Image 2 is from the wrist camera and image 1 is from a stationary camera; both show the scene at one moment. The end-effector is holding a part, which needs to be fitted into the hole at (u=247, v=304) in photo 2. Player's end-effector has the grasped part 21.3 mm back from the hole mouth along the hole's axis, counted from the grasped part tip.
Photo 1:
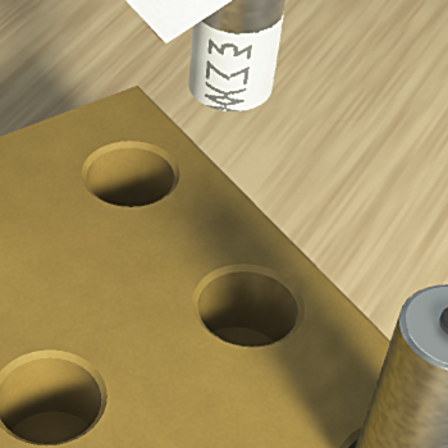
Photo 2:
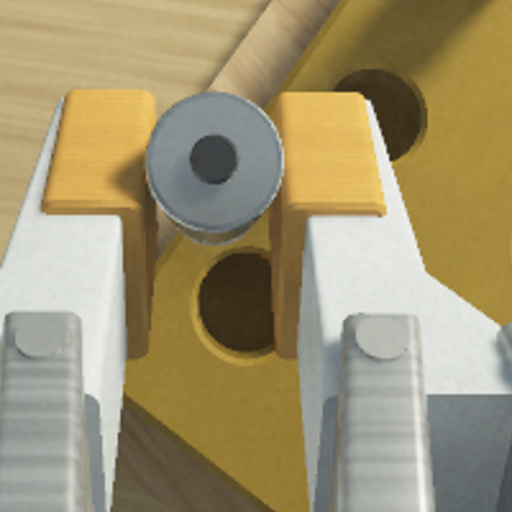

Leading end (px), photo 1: [230, 86]
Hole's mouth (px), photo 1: [130, 173]
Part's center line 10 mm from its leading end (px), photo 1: [235, 37]
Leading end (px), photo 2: [213, 196]
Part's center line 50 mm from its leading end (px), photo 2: [214, 160]
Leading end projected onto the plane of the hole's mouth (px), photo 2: [215, 205]
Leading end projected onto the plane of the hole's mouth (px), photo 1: [219, 178]
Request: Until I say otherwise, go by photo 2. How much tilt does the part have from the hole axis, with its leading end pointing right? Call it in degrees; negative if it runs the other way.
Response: -1
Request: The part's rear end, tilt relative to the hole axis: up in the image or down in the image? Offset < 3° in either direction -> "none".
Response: none
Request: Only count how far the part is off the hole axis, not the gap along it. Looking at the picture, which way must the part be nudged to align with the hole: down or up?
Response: Down
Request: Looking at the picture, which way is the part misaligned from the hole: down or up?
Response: Up
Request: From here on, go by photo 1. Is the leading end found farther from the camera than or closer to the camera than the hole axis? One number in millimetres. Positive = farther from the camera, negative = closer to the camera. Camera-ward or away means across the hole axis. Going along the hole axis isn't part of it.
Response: -0.3
